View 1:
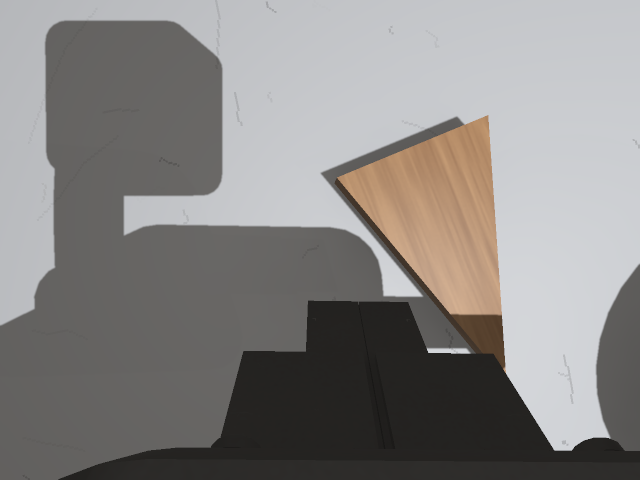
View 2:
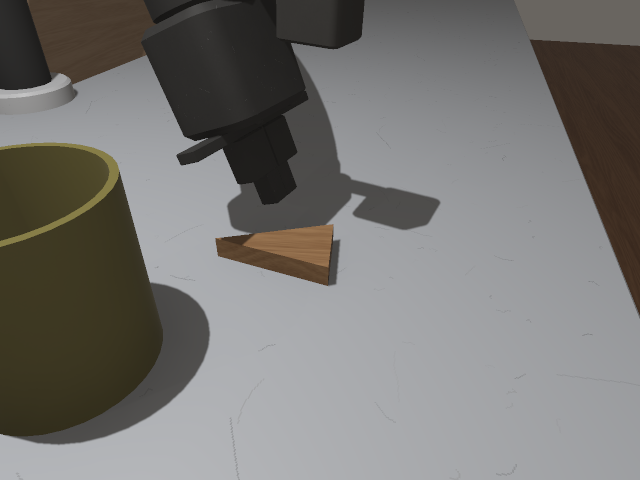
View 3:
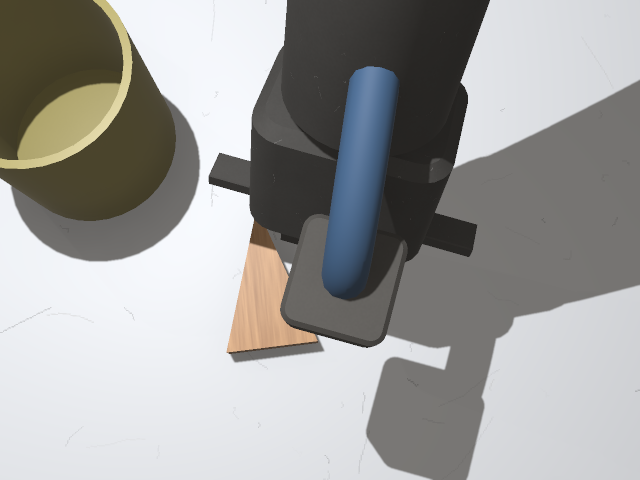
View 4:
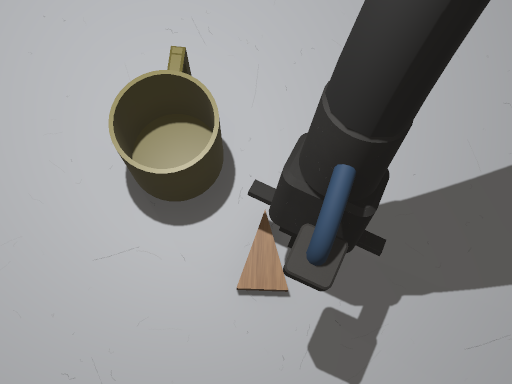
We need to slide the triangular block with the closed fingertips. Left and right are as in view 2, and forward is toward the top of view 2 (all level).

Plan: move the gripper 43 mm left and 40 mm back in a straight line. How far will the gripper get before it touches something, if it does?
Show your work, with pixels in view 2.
Path of the gripper's tip: (280, 196) to (196, 232)
Height above the table: 25 mm to 25 mm
After 41 mm, the body of the gripper hits the mug at (92, 181).
Answer: About 41 mm
